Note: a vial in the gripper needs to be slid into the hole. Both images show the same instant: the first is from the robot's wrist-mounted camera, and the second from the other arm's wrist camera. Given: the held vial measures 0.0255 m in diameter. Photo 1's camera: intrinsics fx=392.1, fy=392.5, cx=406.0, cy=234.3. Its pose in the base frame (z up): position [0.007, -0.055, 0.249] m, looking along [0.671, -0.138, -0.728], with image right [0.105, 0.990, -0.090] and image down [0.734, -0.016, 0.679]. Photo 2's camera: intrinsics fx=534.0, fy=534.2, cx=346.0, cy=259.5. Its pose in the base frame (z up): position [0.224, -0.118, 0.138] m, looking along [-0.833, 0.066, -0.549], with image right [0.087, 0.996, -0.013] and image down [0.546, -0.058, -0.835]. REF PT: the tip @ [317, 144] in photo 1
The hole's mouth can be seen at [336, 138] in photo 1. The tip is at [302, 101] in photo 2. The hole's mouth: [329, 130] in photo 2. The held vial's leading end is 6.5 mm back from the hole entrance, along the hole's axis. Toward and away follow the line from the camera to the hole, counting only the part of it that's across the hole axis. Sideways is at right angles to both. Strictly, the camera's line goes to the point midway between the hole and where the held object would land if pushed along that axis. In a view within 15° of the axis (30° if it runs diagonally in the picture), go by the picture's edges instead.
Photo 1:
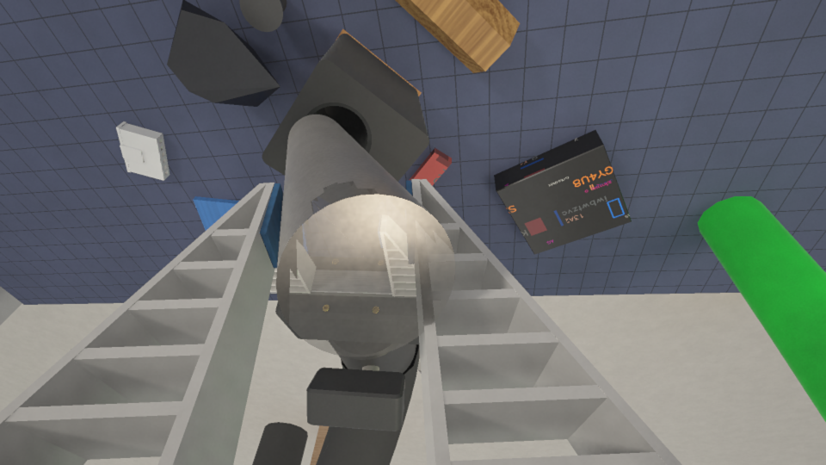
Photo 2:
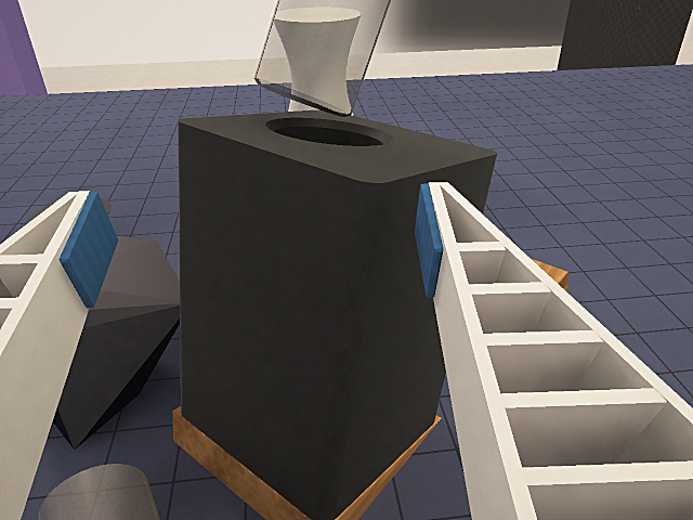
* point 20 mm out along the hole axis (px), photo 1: [331, 155]
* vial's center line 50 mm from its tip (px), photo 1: [326, 165]
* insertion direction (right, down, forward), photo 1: [-0.04, -0.55, 0.83]
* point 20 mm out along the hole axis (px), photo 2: [338, 47]
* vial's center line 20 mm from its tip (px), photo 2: [328, 20]
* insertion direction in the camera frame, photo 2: [-0.12, 0.91, 0.40]
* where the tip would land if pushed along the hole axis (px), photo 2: [299, 127]
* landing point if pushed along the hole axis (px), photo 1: [319, 138]

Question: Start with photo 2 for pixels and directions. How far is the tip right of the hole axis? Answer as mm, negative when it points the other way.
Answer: -7.7

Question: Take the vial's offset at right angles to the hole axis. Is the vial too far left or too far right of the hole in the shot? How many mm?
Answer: Left, 7.7 mm

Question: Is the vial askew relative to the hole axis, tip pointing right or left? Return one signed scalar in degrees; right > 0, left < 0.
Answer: -13

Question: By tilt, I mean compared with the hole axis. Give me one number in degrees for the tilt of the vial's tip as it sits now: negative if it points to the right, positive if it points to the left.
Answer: +13°

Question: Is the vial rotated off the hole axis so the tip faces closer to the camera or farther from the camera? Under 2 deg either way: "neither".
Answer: closer

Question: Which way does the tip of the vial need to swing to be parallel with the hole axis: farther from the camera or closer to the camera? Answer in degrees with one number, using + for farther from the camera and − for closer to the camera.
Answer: 11
